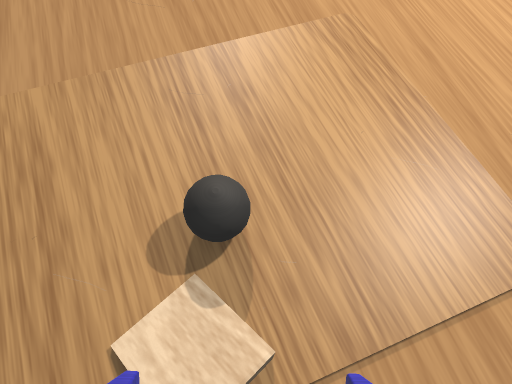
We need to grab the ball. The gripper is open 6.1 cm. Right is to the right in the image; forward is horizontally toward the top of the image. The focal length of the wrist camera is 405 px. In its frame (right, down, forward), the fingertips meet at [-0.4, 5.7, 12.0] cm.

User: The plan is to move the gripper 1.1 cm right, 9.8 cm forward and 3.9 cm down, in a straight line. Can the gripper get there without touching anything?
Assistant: Yes

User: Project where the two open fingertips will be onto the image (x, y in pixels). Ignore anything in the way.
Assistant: [207, 177] and [328, 180]

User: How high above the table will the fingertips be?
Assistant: 6.0 cm
